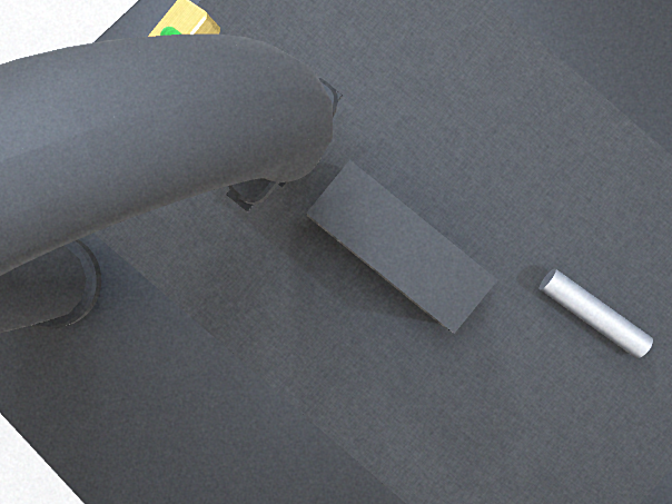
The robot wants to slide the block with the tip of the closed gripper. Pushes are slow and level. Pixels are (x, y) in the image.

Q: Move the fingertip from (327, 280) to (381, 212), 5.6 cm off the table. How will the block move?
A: It slides, and turns clockwise by about 30° (seen from above).
